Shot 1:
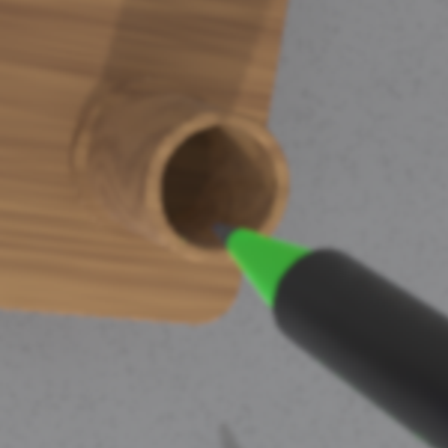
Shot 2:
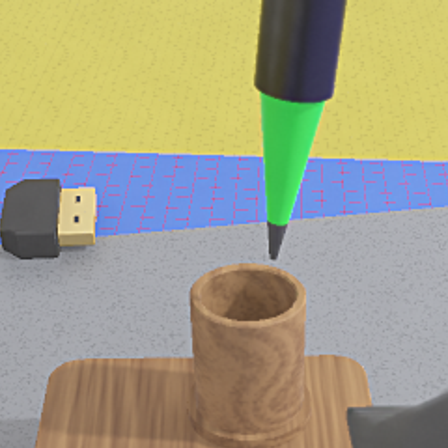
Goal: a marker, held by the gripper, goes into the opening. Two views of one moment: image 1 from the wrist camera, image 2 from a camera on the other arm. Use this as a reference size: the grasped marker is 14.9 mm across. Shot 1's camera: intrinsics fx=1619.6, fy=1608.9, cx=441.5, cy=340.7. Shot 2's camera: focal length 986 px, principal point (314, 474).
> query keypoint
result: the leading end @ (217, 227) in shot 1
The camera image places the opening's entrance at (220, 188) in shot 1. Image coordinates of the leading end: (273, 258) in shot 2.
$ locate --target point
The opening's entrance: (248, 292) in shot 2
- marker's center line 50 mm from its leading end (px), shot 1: (370, 333)
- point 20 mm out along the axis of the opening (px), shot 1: (272, 208)
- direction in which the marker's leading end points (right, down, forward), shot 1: [-0.52, -0.34, 0.79]
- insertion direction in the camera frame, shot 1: [-0.51, -0.24, 0.83]
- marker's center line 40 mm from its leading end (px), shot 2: (296, 60)
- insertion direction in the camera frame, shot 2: [-0.04, 0.73, 0.68]
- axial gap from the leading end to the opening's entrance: 10.9 mm
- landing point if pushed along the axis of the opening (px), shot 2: (272, 303)
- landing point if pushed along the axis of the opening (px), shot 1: (191, 216)
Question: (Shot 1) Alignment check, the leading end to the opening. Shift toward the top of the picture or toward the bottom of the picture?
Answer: up
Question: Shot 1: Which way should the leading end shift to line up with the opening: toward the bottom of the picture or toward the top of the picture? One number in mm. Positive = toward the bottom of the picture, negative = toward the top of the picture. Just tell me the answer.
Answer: -6.1
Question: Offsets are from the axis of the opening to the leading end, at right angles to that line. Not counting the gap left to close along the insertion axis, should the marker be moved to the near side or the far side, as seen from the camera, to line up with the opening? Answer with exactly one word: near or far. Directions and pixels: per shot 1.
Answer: far
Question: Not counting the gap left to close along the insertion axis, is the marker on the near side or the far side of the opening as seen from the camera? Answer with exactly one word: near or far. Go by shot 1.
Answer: near
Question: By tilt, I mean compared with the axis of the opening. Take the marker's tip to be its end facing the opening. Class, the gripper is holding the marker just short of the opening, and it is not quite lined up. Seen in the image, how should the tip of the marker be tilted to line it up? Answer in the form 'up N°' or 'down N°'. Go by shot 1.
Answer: down 5°
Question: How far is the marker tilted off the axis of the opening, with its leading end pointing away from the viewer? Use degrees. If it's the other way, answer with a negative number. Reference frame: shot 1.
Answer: -3
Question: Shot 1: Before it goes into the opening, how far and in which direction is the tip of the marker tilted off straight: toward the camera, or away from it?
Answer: 3° toward the camera
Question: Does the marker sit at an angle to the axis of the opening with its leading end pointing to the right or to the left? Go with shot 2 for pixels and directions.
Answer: left
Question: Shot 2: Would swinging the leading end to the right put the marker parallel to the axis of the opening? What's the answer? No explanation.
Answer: yes
